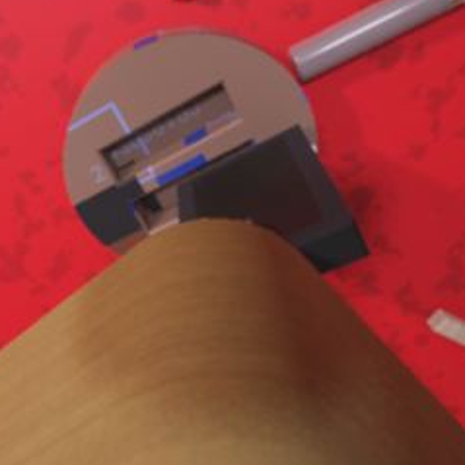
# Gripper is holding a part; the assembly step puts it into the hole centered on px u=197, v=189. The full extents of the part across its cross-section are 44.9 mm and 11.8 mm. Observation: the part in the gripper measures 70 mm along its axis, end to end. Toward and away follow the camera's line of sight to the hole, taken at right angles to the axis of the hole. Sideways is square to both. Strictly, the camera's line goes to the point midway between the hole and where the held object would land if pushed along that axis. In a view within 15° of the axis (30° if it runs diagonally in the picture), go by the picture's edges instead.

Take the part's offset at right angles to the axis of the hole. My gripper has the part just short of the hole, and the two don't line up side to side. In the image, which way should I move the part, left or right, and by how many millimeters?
Left, 16.8 mm
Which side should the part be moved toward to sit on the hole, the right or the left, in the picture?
left
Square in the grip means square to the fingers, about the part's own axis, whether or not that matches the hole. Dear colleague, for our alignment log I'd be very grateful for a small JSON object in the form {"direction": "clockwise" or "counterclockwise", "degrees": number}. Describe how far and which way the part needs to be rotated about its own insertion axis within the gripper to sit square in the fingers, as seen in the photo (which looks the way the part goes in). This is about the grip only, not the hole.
{"direction": "counterclockwise", "degrees": 13}
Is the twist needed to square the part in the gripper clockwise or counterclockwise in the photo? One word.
counterclockwise
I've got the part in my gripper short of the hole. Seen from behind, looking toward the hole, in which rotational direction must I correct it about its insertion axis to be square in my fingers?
Counter-clockwise
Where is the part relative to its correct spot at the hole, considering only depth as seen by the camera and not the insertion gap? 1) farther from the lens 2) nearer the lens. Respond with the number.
2
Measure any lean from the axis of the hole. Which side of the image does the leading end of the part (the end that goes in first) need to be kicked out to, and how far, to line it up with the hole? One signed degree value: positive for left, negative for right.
3°
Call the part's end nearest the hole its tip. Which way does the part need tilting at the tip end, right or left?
Left
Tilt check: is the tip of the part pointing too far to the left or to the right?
right
